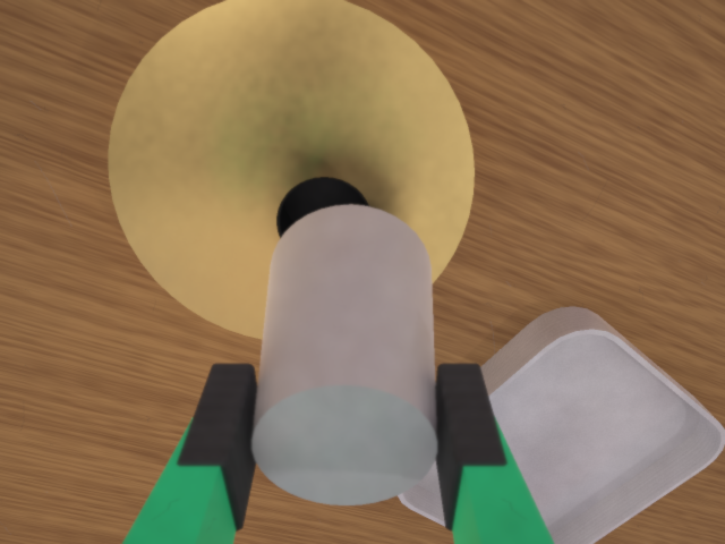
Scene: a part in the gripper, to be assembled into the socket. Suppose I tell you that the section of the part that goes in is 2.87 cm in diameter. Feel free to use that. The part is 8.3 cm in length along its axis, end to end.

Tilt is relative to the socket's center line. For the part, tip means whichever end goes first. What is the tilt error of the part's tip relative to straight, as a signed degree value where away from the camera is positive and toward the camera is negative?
-4°
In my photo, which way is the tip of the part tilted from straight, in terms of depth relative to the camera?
Toward the camera
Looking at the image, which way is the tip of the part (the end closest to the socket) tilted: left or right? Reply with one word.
right
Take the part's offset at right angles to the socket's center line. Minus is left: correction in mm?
-8.5 mm
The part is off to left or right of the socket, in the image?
Right
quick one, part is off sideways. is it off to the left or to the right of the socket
to the right
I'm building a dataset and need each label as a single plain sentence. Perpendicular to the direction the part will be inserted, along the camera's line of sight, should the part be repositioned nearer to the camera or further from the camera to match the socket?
It should be repositioned nearer to the camera.
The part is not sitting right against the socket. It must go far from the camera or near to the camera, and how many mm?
Near to the camera, by 4.8 mm.
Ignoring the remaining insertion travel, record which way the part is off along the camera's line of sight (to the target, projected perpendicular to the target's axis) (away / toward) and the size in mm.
Away, 4.8 mm
